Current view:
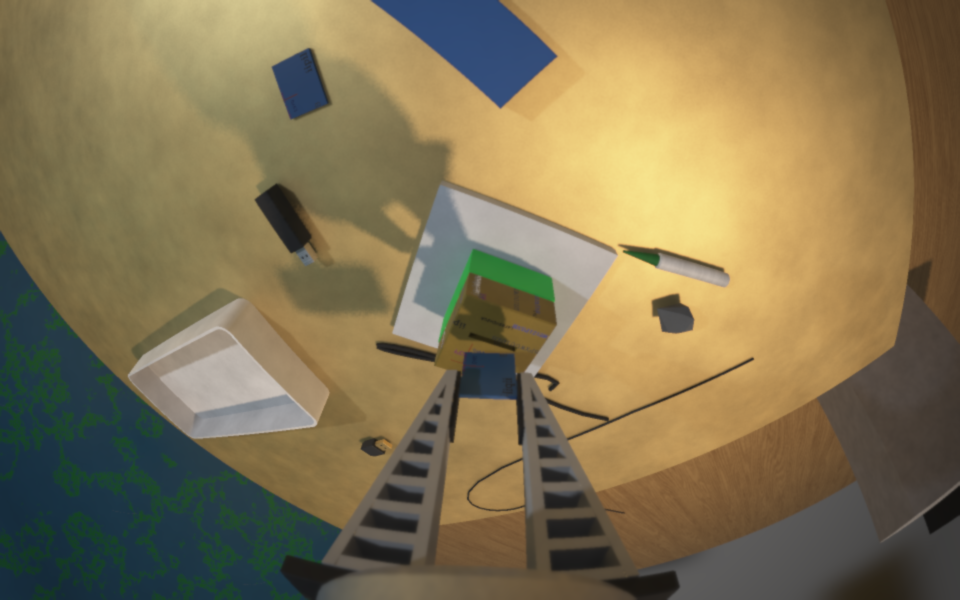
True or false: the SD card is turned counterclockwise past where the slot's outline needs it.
True
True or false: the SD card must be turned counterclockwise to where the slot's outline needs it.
False
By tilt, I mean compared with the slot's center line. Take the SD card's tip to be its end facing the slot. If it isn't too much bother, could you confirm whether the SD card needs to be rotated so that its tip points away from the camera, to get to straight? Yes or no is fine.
No
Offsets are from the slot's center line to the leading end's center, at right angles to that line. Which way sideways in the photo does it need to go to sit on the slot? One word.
right
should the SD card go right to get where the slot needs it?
yes
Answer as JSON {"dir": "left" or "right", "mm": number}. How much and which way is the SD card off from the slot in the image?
{"dir": "left", "mm": 1.3}
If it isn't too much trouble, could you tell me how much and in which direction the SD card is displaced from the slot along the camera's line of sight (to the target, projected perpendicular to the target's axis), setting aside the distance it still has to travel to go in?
1.1 mm away from the camera
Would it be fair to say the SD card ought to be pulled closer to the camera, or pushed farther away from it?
pulled
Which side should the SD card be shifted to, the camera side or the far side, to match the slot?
The camera side, 1.1 mm.
